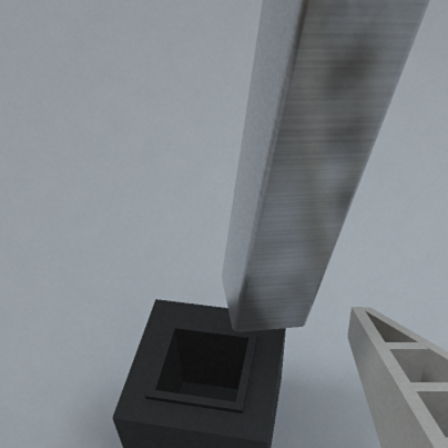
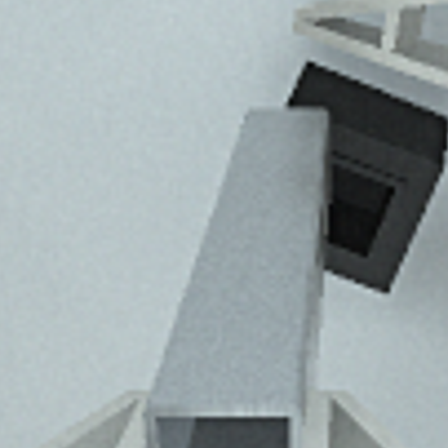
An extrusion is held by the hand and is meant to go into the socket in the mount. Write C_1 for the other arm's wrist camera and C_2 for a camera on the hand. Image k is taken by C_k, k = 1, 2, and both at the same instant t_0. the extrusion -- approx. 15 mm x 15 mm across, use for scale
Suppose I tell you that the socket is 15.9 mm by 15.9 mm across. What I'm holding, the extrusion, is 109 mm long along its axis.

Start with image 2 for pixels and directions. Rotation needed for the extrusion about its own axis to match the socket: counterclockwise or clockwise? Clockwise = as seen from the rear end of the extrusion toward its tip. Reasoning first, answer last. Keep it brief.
Across its tip, its midline runs from x=246, y=151 to x=330, y=151
Matched to the socket, that would run from x=248, y=136 to x=327, y=165
So it's rolled about 21° counterclockwise
Final answer: clockwise
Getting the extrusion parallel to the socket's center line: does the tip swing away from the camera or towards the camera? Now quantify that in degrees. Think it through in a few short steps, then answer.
If it were straight, the extrusion would be seen about 25° from end-on
It's seen about 16° from end-on
Its rear end leans 25 - 16 = 9° towards the camera, so its tip points away from the camera
Final answer: 9° towards
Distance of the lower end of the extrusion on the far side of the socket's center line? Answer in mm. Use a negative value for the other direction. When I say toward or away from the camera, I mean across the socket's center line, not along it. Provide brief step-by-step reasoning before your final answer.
Image 2: tip at x=288, y=151, socket at x=342, y=208
Image 1: tip at x=262, y=299, socket at x=203, y=363
Let g be the gap along the axis, d the offset away from image 2's camera, and s the offset to the right in image 2
s ≈ -12.8 mm
In image 2 it looks -7.0 mm out along the axis: 0.44 g + 0.9 d + 0.06 s = -7.0
In image 1 it looks 11.7 mm out along the axis: 0.6 g + 0.21 d - 0.77 s = 11.7
Solving: g = 6.6 mm, d = -10.2 mm
Final answer: -10.2
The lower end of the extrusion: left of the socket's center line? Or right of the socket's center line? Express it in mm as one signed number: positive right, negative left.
-12.8
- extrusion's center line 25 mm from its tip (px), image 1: x=286, y=207
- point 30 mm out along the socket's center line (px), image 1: x=192, y=251
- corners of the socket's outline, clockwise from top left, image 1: x=175, y=328, x=249, y=337, x=235, y=402, x=155, y=390
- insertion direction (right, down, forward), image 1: [0.04, 0.63, 0.77]
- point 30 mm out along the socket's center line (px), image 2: x=321, y=285
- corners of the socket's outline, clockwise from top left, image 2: x=316, y=156, x=396, y=188, x=366, y=257, x=290, y=228
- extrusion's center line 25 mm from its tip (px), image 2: x=280, y=195
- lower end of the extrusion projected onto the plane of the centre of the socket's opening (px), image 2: x=294, y=137
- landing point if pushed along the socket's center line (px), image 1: x=261, y=320
